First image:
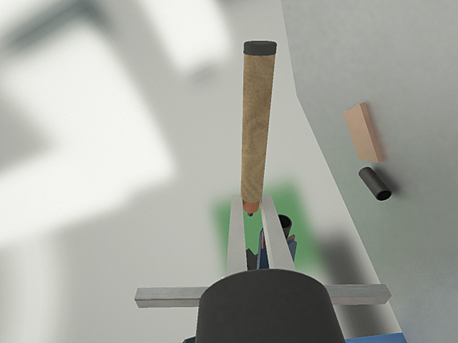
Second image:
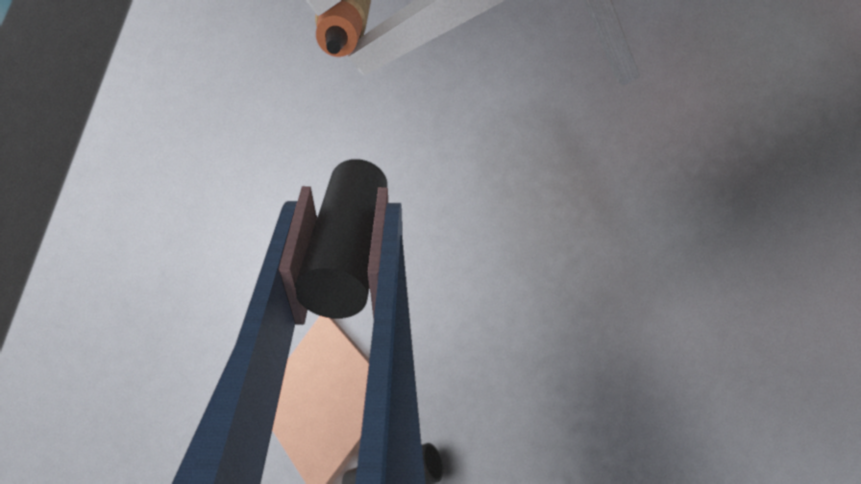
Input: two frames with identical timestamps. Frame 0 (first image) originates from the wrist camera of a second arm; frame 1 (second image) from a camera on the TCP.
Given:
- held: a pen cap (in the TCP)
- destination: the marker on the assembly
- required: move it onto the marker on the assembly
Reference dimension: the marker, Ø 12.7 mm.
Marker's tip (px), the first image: (250, 214)
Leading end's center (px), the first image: (282, 221)
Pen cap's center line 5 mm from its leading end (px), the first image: (281, 225)
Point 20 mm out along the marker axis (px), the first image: (249, 232)
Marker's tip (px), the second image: (333, 47)
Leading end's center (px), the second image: (359, 182)
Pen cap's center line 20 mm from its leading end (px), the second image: (347, 228)
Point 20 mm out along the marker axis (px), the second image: (323, 80)
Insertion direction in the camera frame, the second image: [-0.02, -0.67, 0.74]
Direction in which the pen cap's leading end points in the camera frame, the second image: [0.04, -0.66, 0.75]
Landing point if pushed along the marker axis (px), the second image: (364, 144)
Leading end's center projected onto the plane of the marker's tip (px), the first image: (285, 203)
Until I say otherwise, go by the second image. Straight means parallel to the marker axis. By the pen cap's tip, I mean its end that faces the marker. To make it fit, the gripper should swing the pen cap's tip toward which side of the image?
Left
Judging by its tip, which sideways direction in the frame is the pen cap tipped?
Right
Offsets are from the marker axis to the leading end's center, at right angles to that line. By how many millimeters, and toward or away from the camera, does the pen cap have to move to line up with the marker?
27 mm toward the camera.
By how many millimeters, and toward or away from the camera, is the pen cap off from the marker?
27 mm away from the camera.
